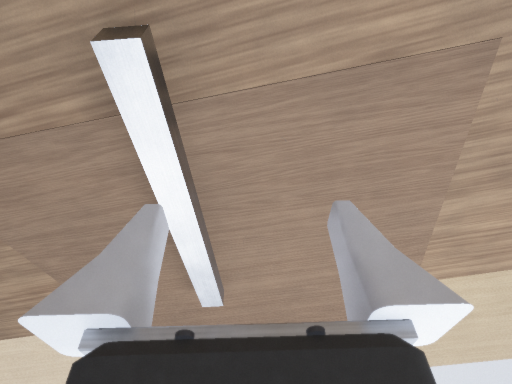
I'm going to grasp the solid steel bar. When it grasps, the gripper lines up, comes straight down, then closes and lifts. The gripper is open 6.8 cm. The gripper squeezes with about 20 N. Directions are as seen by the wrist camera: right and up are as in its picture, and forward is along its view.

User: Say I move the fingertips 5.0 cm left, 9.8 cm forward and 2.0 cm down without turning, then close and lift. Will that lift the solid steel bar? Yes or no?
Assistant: No

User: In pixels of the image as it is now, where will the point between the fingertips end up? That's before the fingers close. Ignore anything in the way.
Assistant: [183, 232]

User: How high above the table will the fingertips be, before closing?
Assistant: 2.1 cm

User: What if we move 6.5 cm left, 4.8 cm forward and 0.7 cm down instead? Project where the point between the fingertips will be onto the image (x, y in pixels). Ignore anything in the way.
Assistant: [137, 220]

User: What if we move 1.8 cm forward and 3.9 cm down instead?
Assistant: [249, 294]

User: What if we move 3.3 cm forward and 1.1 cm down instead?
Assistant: [249, 230]

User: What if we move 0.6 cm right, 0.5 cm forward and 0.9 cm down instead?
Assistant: [261, 235]
